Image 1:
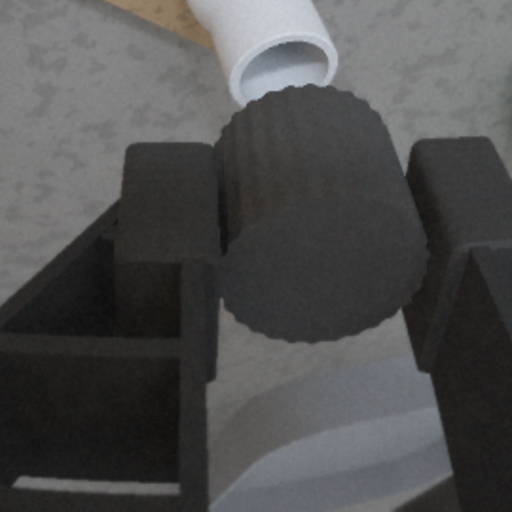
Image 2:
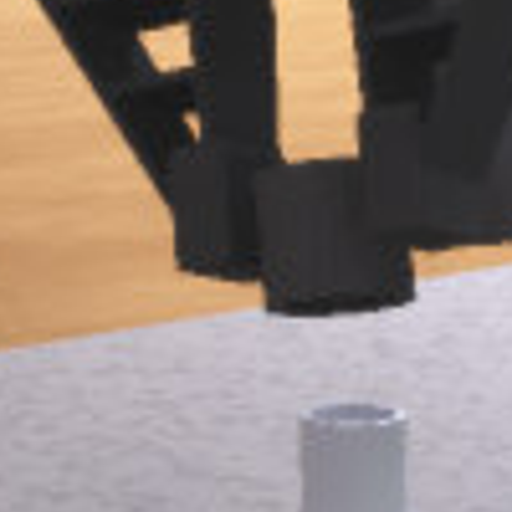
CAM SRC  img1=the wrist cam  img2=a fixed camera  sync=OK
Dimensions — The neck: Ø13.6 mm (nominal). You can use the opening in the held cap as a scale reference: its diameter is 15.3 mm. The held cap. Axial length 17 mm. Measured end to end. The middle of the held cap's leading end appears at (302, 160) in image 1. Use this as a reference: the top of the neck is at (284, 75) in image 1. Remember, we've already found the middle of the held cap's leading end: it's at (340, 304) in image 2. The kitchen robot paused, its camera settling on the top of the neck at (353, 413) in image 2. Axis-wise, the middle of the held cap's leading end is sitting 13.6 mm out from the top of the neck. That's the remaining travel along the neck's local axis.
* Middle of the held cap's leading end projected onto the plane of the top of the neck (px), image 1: (267, 71)
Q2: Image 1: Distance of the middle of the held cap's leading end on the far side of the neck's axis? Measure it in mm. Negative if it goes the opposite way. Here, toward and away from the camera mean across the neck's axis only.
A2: -2
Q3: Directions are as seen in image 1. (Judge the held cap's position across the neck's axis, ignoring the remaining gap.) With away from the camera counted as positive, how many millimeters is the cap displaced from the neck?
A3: -2 mm
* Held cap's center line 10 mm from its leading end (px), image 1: (314, 223)
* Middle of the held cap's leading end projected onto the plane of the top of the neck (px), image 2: (342, 410)
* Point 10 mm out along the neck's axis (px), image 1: (310, 138)
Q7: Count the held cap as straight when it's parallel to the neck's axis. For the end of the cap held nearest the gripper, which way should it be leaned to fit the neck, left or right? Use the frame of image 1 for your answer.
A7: right
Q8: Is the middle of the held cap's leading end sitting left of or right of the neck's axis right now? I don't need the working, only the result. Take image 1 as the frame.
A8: Left
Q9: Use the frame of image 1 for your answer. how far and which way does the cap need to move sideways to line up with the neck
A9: 2 mm right
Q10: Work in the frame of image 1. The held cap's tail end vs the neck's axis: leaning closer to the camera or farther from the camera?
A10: Closer
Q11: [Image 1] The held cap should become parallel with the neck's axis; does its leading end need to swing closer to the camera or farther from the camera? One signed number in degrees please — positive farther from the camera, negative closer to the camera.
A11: -18
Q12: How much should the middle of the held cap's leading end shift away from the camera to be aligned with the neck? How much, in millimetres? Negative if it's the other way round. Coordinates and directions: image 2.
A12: -2
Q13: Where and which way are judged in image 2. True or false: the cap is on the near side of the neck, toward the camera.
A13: False
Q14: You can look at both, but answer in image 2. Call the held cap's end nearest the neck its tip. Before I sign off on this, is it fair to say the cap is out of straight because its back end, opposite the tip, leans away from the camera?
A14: Yes
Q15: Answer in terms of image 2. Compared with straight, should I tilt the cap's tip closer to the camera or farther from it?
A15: Farther from the camera.
